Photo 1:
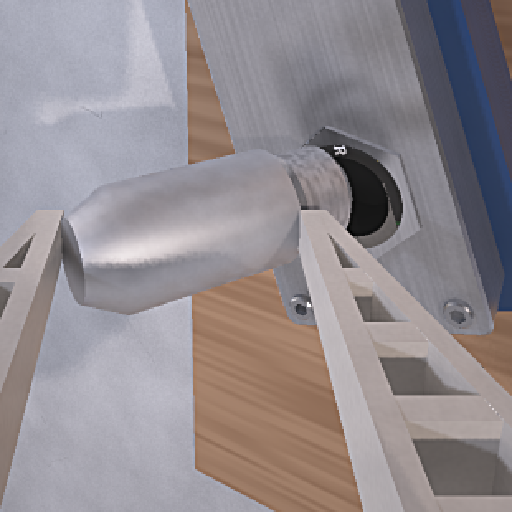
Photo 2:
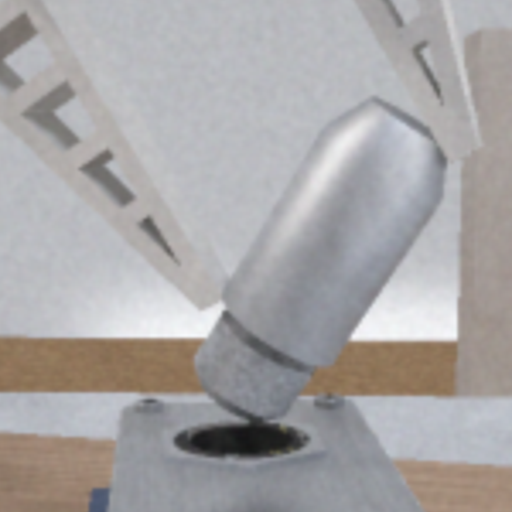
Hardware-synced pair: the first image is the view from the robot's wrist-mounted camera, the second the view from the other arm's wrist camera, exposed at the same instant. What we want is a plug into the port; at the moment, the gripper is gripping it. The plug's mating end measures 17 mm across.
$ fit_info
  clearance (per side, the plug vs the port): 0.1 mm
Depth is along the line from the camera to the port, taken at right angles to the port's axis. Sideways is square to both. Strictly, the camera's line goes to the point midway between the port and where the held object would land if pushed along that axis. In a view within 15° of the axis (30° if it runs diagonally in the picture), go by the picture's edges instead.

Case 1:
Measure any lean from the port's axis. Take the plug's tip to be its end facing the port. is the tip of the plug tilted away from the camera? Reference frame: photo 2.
yes
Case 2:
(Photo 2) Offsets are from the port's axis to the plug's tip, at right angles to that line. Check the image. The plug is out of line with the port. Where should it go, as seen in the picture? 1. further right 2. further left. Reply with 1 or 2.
1
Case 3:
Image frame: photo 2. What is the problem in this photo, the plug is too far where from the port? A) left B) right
A
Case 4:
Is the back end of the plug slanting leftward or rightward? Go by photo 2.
It slants rightward.
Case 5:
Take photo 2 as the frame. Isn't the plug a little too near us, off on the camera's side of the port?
Yes
